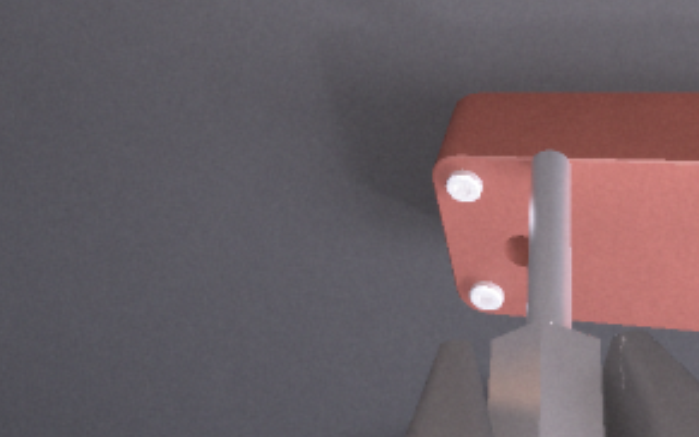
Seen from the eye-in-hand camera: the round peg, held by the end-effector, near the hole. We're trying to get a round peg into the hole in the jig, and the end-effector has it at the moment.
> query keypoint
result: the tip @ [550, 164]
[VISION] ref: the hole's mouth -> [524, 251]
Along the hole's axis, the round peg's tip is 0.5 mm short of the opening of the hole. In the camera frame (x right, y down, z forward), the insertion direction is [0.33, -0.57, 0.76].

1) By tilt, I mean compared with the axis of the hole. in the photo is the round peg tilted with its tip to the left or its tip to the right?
left

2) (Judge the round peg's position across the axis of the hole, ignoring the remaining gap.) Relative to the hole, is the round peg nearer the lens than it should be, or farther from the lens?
Nearer

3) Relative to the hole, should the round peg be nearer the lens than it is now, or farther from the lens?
Farther

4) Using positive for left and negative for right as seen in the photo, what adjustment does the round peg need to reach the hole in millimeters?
+1.0 mm
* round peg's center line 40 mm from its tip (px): [548, 381]
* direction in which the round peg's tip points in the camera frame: [0.20, -0.59, 0.78]
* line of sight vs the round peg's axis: 42 deg
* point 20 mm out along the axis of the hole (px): [503, 345]
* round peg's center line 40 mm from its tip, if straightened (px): [505, 371]
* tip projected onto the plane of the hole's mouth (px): [550, 162]
